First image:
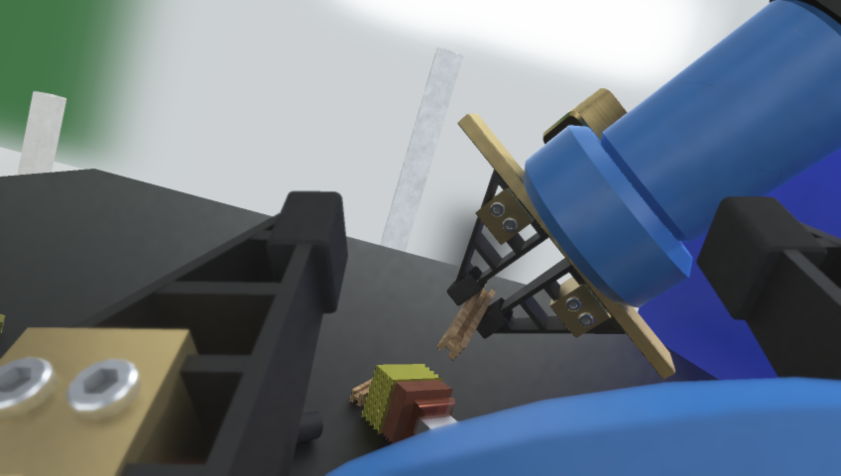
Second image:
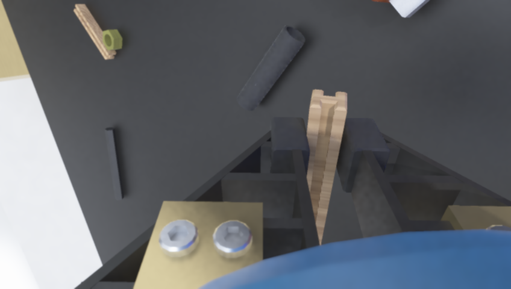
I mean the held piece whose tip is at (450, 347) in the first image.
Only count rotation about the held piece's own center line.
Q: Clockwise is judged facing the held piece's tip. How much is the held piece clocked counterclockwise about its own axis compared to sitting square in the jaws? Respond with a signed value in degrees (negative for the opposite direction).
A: +12
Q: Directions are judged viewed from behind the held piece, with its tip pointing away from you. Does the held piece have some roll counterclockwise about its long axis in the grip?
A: No
